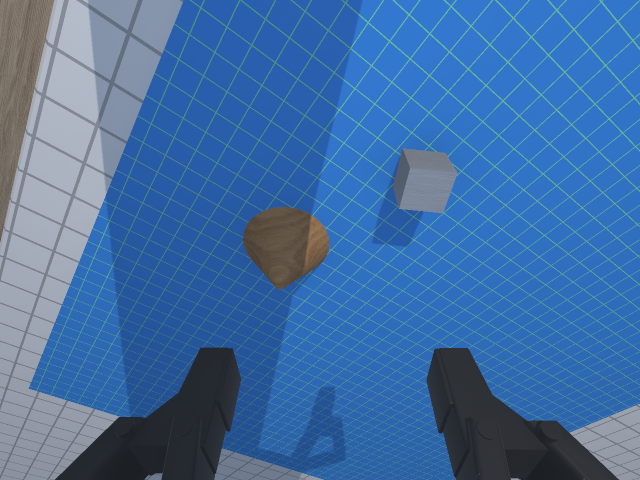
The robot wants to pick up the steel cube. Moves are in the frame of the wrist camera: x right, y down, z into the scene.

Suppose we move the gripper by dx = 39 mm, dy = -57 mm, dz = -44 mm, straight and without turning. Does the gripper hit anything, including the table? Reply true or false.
false
